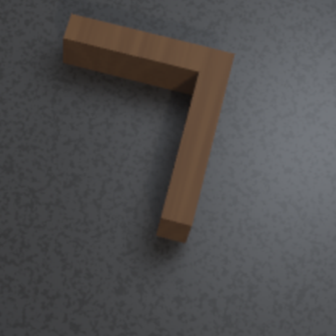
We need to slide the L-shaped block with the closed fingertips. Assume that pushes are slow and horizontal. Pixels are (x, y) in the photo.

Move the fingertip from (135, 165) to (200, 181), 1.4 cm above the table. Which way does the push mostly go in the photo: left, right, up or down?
right

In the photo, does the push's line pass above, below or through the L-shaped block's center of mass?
Below it

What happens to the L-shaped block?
It slides, and turns counterclockwise by about 15° (seen from above).
